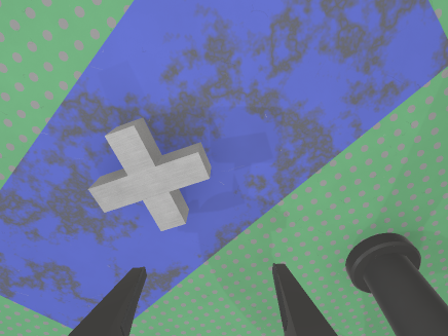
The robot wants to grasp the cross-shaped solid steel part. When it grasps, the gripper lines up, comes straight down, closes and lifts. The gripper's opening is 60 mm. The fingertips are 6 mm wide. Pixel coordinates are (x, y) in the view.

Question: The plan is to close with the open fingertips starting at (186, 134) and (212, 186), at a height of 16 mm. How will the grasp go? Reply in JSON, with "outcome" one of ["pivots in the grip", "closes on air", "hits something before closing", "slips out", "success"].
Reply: {"outcome": "pivots in the grip"}
